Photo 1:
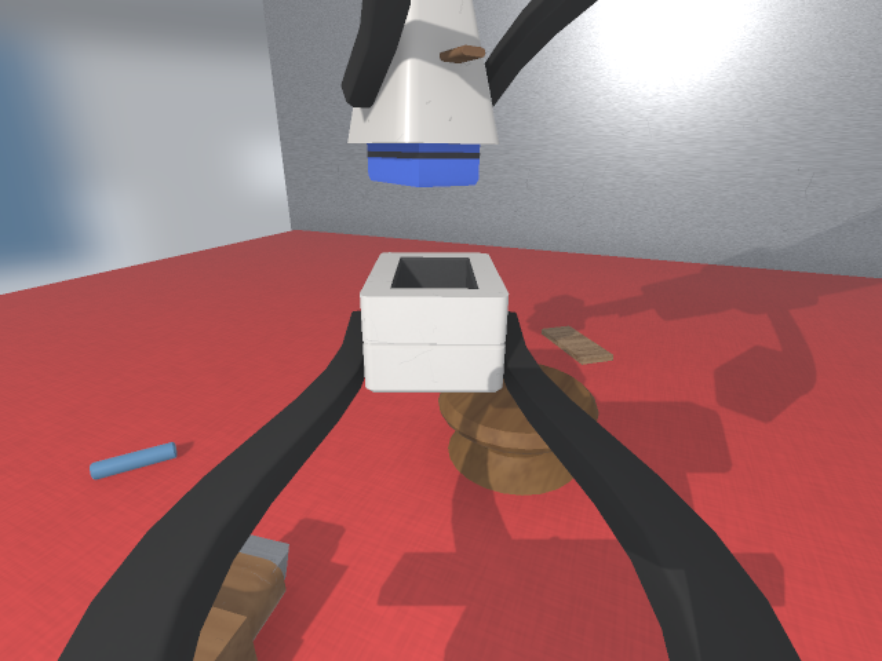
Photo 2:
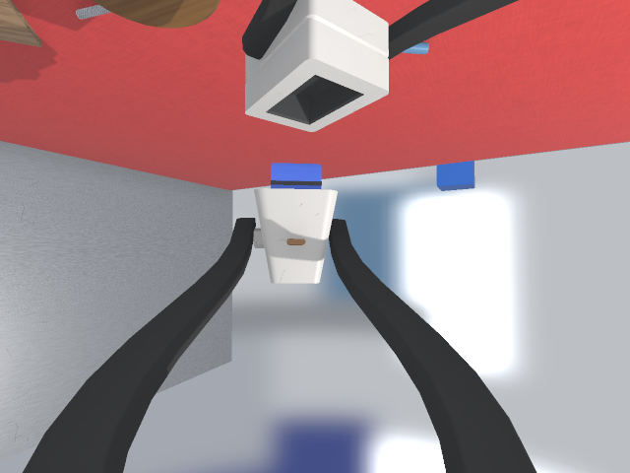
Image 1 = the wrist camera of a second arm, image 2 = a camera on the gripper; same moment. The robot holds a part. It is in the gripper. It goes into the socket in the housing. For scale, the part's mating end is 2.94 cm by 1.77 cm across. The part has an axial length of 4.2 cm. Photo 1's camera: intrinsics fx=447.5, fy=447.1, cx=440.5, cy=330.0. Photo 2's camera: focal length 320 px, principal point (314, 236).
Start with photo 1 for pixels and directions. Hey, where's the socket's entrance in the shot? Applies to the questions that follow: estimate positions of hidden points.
(434, 270)

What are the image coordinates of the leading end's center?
(420, 182)

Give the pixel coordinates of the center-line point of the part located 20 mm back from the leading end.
(419, 101)

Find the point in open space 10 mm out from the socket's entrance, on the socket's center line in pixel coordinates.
(434, 231)

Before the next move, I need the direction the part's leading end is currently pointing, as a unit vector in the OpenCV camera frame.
[-0.01, 0.93, 0.38]

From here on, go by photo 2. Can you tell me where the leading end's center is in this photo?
(295, 173)

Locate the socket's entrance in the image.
(311, 103)

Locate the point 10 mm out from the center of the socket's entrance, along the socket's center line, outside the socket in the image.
(311, 132)

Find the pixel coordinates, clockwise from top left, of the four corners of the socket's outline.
(267, 112), (315, 76), (361, 94), (308, 123)

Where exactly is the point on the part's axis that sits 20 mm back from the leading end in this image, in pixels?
(295, 223)

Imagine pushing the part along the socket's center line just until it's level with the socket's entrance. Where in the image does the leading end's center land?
(296, 121)

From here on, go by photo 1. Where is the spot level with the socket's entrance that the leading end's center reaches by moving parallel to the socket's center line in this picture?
(420, 256)

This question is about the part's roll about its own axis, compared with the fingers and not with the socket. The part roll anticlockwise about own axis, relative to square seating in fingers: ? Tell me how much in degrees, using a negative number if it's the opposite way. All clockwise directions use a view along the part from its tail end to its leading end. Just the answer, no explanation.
0

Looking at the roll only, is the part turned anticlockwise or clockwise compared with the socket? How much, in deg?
anticlockwise, 32 degrees

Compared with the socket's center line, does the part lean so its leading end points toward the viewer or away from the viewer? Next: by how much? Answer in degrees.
0 degrees

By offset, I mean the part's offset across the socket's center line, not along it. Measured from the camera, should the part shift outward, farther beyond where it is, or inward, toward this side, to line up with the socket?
Inward

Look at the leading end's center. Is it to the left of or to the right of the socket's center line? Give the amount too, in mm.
left, 3.8 mm

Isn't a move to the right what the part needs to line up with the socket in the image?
Yes
